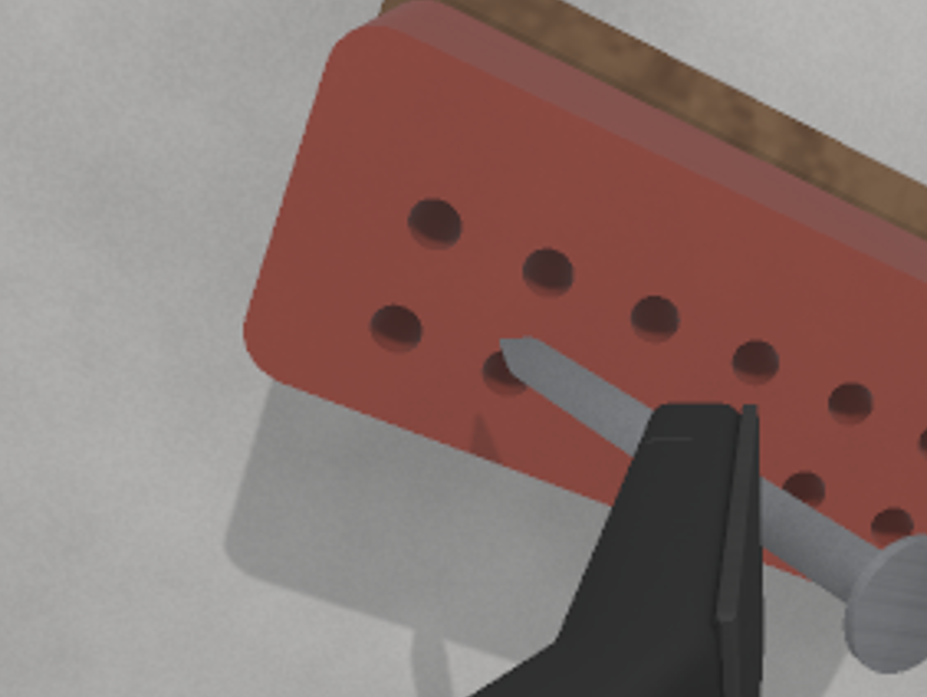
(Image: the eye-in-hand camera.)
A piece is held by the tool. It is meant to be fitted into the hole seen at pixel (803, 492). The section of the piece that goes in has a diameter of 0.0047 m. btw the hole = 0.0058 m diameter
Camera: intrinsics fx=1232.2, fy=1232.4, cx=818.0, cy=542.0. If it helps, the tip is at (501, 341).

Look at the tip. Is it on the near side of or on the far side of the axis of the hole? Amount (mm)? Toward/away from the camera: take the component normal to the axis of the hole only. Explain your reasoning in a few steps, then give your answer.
Tip at (501, 341), hole at (803, 492)
Gap along the axis ≈ 8.4 mm
Pushed straight in, it lands at (507, 318)
Its miss has a component of 194.7 px to the near side
Scale that way ≈ 7.61 px/mm
Offset = 194.7 / 7.61 = 25.6 mm
So: 25.6 mm to the near side
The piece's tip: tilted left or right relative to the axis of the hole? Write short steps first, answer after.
Tip at (501, 341)
50 mm back along its center line: (748, 502)
If it were straight, that would be at (447, 555)
The difference has a component of 300.4 px right
At about 12.94 px/mm, that's 300.4 / 12.94 = 23.2 mm
Its back end leans asin(23.2 / 50) = 28° that way, so its tip points left
So: left
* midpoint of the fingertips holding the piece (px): (853, 527)
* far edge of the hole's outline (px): (804, 512)
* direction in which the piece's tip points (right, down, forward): [-0.59, -0.38, 0.72]
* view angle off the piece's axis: 27°
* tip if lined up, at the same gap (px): (812, 521)
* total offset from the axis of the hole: 42.6 mm
